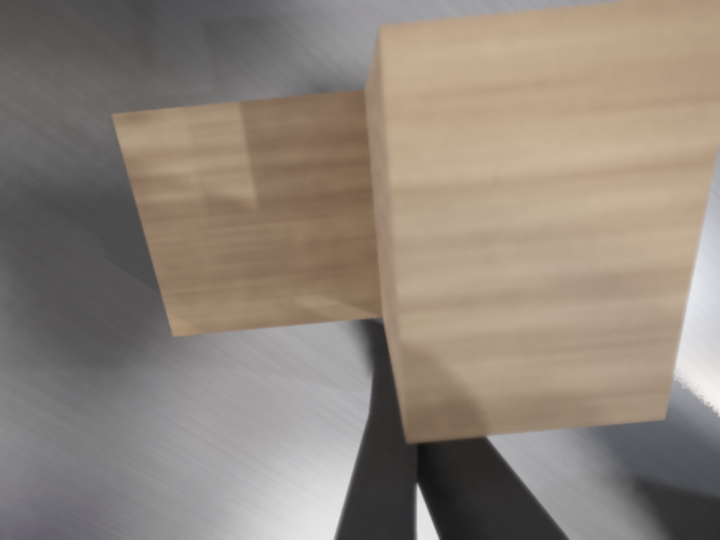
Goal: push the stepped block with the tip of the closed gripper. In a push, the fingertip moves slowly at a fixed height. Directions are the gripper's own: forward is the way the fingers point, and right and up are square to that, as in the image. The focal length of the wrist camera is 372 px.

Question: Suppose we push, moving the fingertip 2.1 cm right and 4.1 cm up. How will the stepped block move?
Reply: It slides, and turns counterclockwise by about 30° (seen from above).
